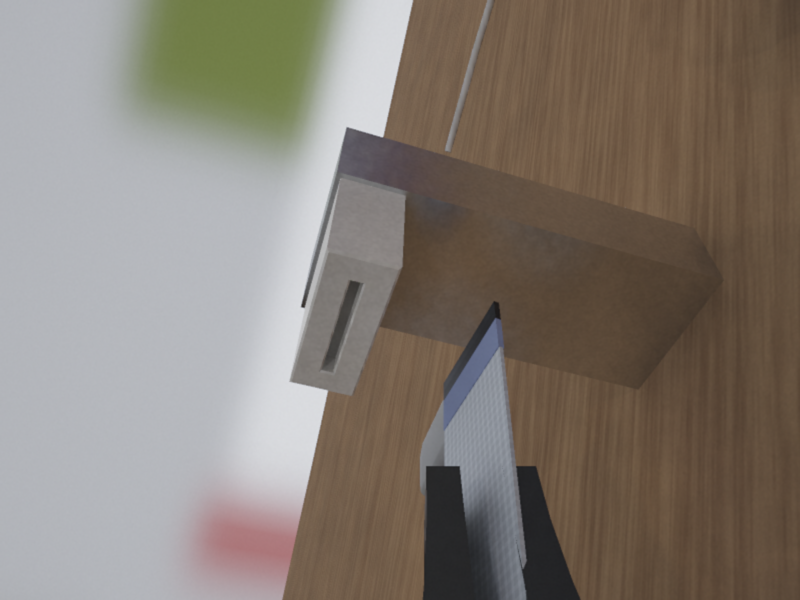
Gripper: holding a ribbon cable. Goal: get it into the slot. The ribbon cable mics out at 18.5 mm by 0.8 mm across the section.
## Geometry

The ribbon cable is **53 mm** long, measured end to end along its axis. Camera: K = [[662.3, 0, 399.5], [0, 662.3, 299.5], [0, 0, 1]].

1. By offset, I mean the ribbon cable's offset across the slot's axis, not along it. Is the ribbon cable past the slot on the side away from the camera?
Yes

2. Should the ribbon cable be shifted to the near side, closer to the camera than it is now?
Yes

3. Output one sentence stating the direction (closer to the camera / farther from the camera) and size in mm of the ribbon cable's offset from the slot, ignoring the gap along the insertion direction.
The ribbon cable is 1.1 mm farther from the camera.

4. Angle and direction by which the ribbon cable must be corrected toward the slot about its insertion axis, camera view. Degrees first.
4° counterclockwise

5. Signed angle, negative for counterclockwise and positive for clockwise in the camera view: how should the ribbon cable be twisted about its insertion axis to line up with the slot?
-4°

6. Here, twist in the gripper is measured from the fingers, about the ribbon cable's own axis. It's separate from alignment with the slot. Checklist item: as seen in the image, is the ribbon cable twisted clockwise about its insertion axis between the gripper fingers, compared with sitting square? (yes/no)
Yes

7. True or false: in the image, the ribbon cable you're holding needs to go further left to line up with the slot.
True

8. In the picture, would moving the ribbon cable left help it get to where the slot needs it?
Yes

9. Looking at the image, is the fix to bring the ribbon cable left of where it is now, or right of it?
The fix is to bring it left.

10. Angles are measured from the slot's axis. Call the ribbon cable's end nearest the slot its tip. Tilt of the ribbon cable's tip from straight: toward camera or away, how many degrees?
Away, 2°

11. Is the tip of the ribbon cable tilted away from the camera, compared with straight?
Yes
